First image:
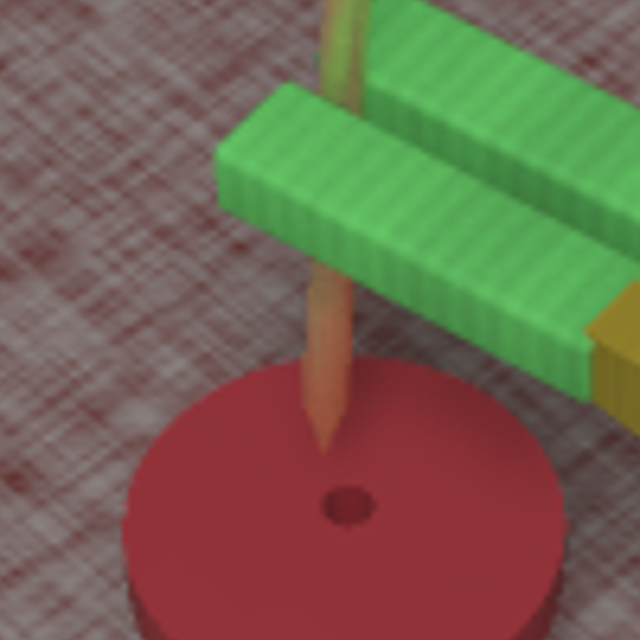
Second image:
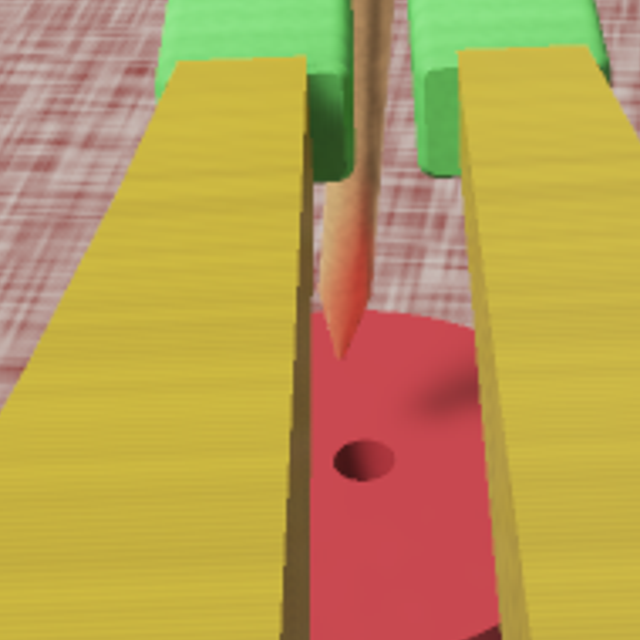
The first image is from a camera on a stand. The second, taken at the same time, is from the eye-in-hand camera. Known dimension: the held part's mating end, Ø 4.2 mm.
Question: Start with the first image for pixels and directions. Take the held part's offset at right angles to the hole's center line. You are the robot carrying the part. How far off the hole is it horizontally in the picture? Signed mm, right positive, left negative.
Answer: -2.2 mm
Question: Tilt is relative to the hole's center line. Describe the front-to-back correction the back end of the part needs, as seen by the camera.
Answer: Leaning toward the camera
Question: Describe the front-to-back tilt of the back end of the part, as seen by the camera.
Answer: Leaning away from the camera
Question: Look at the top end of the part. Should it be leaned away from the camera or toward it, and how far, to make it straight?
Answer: Toward the camera, 5 degrees
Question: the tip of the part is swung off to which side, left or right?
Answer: left
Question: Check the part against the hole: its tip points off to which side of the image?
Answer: Left
